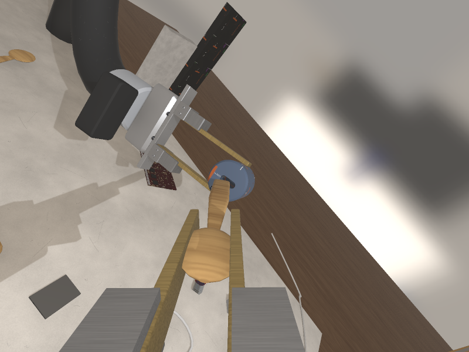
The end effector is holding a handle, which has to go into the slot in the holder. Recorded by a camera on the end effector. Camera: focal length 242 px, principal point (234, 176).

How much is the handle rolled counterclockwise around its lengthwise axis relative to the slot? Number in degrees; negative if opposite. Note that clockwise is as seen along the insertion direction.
23
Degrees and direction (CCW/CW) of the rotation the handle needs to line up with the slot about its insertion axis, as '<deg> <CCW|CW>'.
23 CW
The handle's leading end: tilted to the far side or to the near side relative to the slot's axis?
far side
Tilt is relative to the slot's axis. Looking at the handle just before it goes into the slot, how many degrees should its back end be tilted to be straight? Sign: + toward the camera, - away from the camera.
-14°
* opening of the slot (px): (227, 181)
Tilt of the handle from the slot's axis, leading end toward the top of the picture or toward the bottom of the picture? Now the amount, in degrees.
15° up
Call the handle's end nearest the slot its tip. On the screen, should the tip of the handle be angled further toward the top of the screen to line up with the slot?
No
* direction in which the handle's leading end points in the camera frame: [0.00, -0.23, 0.97]
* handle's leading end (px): (222, 181)
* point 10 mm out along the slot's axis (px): (224, 182)
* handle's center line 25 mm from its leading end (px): (220, 188)
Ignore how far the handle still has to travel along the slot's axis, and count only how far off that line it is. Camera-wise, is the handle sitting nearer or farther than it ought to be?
farther
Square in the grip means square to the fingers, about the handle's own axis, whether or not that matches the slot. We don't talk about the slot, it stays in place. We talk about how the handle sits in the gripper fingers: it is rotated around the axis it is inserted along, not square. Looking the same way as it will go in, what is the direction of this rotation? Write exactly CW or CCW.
CW
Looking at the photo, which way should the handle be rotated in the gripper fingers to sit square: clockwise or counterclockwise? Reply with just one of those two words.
counterclockwise
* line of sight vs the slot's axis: 16°
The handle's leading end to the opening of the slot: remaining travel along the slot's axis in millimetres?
Unclear at this size: about 2 to 26 mm. A closer look would settle it.
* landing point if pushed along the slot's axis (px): (224, 181)
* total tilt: 20°
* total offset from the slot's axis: 2.9 mm
